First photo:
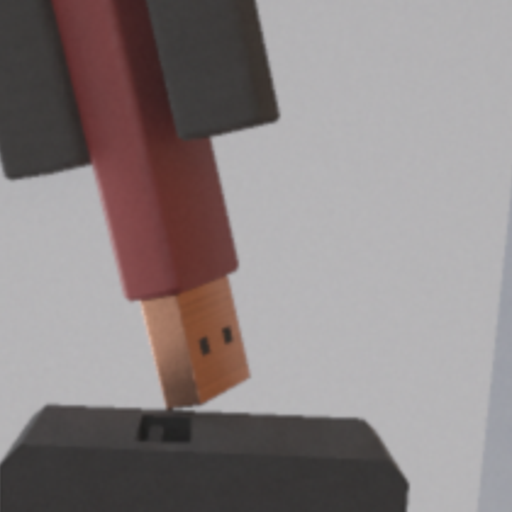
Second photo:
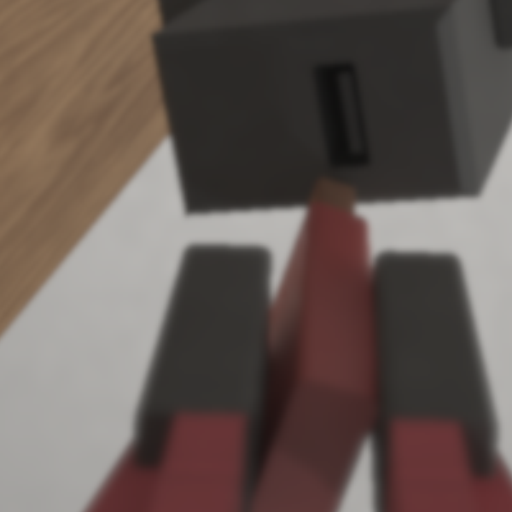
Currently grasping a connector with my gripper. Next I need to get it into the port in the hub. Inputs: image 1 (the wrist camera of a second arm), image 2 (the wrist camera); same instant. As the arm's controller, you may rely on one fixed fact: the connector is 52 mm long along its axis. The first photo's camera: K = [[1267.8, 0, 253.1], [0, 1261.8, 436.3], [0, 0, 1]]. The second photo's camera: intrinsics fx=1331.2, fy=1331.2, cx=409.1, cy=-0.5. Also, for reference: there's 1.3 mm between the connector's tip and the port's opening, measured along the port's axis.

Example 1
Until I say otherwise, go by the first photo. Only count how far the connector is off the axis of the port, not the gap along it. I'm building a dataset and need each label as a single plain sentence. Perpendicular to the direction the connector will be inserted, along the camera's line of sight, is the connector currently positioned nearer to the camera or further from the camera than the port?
It is positioned further from the camera.

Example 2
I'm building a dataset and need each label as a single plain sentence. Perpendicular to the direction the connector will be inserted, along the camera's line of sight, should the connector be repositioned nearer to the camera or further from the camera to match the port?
It should be repositioned nearer to the camera.

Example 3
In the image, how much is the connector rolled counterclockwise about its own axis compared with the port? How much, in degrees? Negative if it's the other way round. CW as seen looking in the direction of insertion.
-29

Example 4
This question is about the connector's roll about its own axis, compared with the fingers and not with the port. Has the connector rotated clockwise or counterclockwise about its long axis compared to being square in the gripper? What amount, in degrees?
Clockwise, 17 deg

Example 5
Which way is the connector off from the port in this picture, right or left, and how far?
Right, 4.5 mm

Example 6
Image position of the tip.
(210, 393)

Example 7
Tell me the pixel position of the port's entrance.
(164, 428)

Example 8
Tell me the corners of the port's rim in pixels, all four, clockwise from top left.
(141, 415), (192, 417), (190, 443), (134, 441)

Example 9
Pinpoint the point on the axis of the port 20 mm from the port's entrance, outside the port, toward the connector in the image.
(172, 223)

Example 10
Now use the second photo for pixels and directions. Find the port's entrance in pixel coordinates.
(341, 115)

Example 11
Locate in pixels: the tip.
(320, 227)

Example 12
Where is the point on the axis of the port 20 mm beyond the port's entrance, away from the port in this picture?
(289, 177)

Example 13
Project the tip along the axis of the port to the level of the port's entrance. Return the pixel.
(323, 223)

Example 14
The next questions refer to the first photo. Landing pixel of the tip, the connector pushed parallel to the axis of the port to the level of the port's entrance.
(209, 405)
